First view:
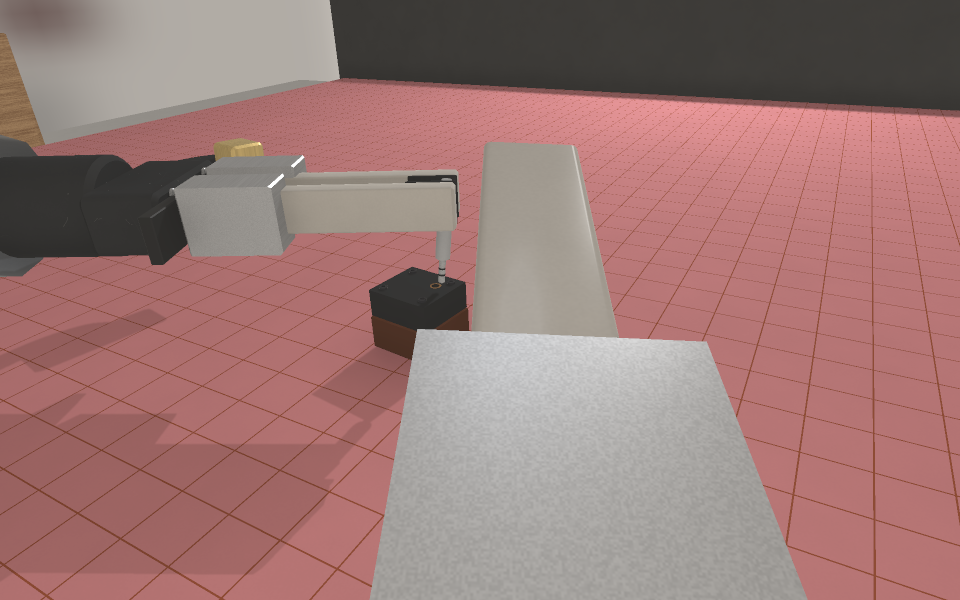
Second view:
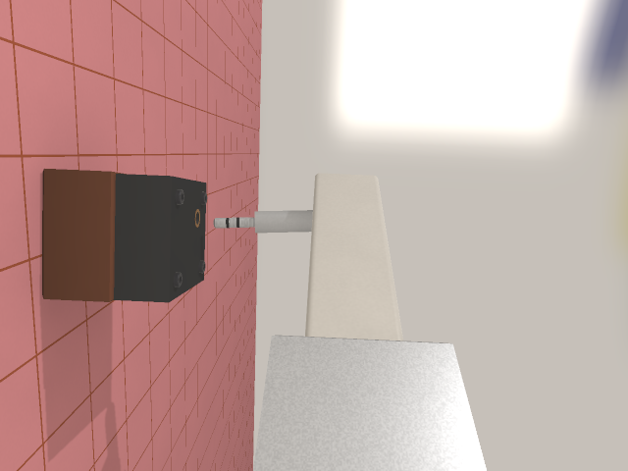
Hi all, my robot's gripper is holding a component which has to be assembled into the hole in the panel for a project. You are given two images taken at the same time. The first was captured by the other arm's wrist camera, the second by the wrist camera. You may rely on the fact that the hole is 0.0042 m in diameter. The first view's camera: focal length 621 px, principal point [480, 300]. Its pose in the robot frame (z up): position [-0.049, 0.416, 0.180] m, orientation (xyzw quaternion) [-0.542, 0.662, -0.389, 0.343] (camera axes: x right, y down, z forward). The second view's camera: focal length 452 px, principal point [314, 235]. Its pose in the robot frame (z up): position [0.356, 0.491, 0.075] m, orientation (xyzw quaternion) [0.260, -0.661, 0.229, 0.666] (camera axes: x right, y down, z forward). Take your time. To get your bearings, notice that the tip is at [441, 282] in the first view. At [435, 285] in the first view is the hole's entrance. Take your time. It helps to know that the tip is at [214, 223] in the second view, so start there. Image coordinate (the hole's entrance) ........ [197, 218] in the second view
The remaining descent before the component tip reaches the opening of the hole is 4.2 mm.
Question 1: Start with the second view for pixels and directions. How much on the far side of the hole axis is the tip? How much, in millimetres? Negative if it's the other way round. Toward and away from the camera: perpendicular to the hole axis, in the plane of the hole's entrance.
5.7
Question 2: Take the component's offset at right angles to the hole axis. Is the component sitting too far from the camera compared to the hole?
Yes
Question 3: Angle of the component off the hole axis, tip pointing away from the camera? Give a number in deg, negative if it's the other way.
-4.9
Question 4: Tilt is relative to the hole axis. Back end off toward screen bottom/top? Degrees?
Toward screen top, 3.8°
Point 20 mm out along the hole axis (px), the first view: [433, 250]
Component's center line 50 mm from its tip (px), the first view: [446, 189]
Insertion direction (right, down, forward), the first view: [0.03, 0.89, 0.46]
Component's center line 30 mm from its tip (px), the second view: [301, 221]
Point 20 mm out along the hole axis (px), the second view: [258, 220]
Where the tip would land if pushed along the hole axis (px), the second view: [201, 222]
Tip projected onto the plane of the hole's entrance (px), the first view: [441, 289]
